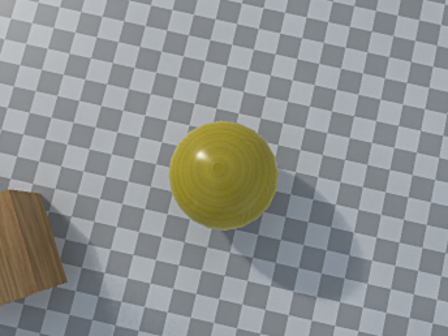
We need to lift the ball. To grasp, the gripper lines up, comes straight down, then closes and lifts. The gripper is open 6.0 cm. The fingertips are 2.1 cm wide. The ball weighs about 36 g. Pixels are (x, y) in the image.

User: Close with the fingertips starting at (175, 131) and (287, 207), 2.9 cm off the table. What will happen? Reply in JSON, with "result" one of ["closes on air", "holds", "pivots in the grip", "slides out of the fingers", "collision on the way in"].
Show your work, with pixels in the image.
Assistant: Way in: clear.
The fingers overlap it by 2.0 cm from their tips.
Width at the pads: 4.7 cm
Once gripped, the pads press on it about 10° from head-on.
Weight: about 36 g
Center of mass: (224, 175), 0.4 cm horizontally from the middle of where it's gripped
The pads can hold that.
Answer: {"result": "holds"}
